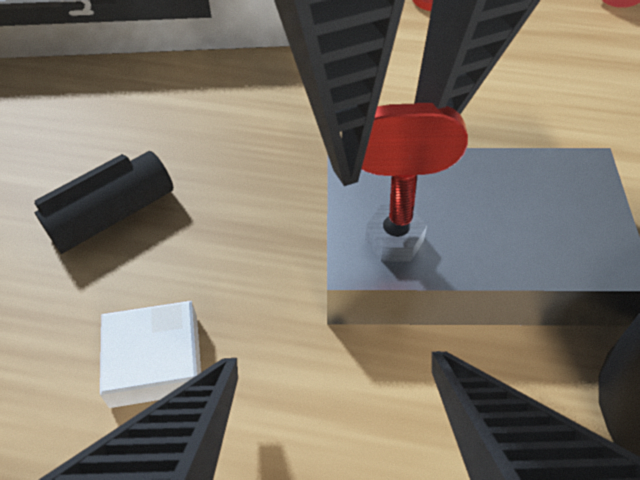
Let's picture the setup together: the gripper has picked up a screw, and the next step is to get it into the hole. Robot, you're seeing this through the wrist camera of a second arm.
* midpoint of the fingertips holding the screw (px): (382, 163)
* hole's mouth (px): (396, 225)
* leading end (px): (401, 216)
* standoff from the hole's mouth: 4.5 mm
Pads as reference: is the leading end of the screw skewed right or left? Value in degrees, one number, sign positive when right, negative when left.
5.1
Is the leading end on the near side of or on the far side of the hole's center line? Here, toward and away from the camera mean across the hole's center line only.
near side
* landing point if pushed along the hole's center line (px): (399, 229)
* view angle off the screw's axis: 40.6°
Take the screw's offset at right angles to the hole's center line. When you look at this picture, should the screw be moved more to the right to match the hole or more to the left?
left
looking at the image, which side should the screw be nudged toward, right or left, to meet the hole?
left
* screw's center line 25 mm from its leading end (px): (408, 122)
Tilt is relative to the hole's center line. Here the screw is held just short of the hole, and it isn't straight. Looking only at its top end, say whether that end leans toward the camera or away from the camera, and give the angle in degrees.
Away from the camera, 3.2°
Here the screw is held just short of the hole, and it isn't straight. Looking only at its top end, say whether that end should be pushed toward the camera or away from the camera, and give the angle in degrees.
Toward the camera, 3.2°
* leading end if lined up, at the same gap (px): (398, 212)
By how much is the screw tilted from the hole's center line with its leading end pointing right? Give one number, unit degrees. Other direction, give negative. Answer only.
2.6
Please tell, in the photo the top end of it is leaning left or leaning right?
left
